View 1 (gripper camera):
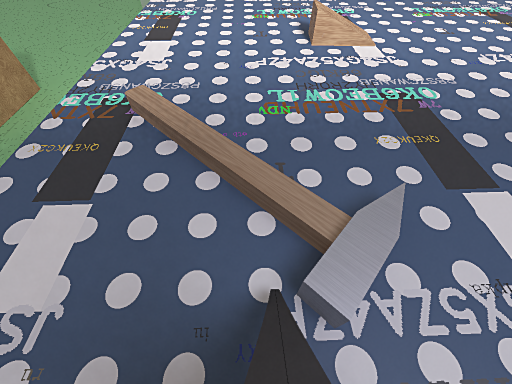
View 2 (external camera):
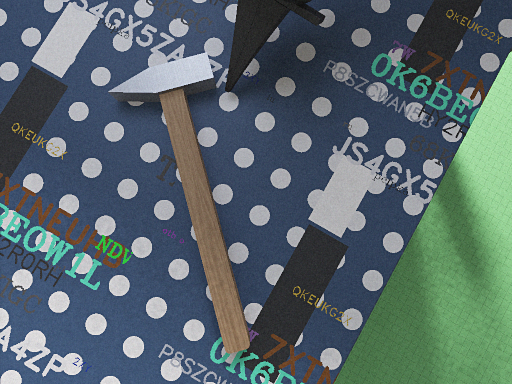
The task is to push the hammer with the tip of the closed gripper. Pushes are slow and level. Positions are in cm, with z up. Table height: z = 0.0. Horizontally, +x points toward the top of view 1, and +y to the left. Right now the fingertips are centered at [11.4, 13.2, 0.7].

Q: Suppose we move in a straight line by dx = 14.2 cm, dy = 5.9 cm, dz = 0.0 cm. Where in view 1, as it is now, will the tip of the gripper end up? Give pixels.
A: [205, 134]

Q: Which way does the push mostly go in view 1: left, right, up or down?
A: up

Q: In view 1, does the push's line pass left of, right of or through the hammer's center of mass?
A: Left of it

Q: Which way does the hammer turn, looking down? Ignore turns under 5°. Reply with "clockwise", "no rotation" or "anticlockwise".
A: clockwise

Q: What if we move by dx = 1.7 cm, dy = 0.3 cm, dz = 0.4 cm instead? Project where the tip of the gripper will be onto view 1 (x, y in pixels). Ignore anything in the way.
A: [268, 260]

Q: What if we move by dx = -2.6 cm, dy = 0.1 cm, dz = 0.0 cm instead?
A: [275, 349]
